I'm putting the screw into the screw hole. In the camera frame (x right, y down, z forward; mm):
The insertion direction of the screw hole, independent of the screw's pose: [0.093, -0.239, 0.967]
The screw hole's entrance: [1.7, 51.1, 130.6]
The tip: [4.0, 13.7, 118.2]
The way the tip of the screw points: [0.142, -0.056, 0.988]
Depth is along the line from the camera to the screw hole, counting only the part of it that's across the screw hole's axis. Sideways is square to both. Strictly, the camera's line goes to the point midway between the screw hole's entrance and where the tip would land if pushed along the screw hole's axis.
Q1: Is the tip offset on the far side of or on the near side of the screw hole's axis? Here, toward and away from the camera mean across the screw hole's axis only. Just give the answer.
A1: Near side
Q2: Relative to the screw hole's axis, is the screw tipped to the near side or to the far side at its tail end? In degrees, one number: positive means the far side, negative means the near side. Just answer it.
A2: -10
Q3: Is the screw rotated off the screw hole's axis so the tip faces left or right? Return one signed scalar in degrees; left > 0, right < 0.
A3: -4
